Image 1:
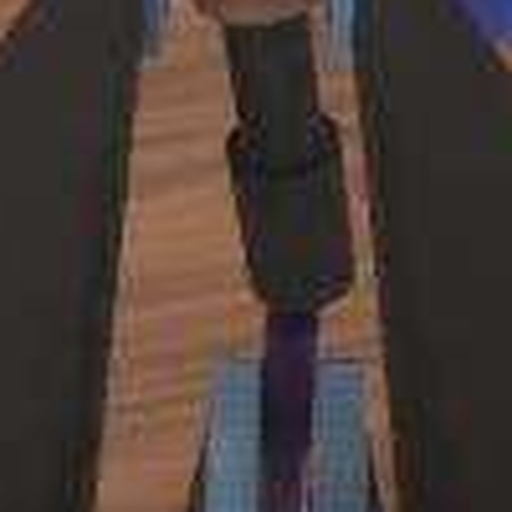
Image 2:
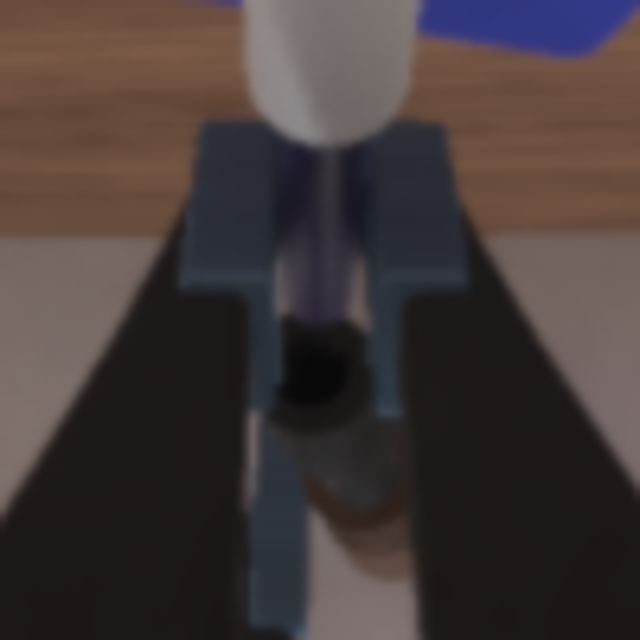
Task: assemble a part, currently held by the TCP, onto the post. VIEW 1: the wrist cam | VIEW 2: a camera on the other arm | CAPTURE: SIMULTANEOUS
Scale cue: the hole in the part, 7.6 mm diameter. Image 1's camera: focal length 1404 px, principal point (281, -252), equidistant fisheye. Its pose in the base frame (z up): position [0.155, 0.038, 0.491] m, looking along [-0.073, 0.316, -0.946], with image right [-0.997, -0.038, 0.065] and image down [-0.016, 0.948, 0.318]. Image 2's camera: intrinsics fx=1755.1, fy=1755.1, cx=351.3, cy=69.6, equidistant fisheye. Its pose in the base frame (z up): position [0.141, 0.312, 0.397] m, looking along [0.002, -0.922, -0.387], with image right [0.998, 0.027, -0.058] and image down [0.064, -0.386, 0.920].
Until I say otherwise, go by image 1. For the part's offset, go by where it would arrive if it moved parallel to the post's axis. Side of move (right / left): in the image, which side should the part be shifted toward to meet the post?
Left

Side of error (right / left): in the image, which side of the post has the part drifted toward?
Right

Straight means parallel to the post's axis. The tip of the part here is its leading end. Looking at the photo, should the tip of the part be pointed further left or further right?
It should be pointed further left.

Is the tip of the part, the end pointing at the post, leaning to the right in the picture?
Yes

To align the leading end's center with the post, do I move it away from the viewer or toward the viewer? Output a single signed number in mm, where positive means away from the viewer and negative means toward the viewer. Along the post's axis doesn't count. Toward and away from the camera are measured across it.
4.1

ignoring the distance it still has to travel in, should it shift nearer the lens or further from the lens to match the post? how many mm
further from the lens, 4.1 mm
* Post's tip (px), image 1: (292, 319)
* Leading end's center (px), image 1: (302, 276)
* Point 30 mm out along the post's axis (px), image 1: (305, 138)
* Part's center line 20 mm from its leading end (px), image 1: (284, 149)
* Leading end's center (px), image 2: (311, 370)
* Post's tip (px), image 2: (319, 287)
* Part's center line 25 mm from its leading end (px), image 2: (344, 434)
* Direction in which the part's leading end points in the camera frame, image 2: [-0.13, -0.44, -0.89]
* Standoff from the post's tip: 11.9 mm
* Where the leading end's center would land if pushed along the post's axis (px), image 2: (312, 331)
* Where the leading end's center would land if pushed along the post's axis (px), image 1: (298, 343)

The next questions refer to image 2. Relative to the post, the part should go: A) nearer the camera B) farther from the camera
B

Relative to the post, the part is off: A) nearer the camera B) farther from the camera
A

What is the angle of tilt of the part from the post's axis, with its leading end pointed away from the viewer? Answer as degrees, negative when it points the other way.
-1
